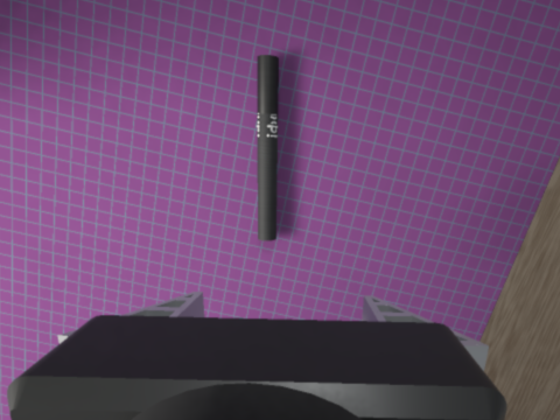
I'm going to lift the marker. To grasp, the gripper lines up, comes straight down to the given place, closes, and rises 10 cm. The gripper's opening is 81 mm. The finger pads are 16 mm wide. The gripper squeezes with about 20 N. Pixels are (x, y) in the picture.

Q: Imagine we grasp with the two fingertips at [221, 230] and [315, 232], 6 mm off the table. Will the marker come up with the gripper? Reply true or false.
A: true
